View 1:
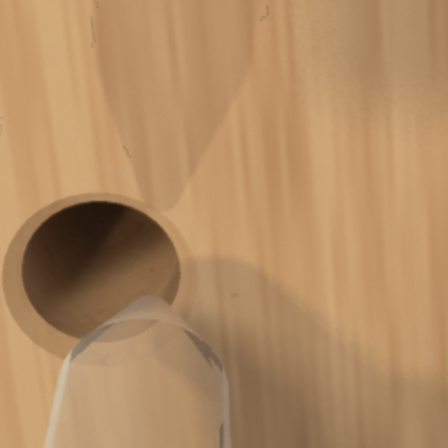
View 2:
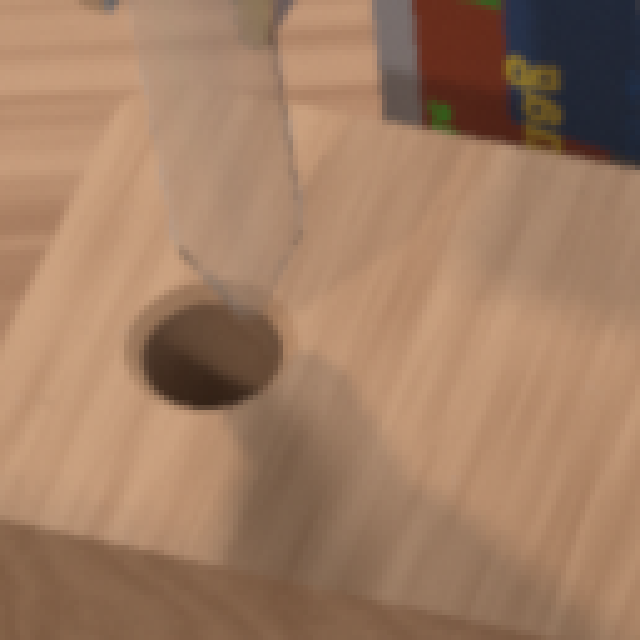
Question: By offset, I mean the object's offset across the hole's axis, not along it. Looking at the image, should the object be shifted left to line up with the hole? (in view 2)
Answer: Yes
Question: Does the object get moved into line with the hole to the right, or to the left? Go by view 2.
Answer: left
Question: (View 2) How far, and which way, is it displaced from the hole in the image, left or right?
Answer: 4 mm right
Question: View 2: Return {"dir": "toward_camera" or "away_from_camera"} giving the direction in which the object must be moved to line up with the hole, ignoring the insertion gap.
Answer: {"dir": "away_from_camera"}
